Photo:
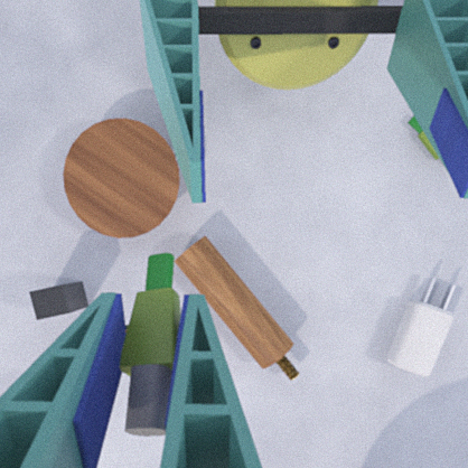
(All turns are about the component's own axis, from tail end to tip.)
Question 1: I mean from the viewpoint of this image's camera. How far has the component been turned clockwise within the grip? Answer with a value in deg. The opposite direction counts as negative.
-18
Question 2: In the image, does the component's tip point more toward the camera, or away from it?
Away
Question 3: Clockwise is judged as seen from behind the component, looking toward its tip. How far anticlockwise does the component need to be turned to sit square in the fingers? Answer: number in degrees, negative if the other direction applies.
-18
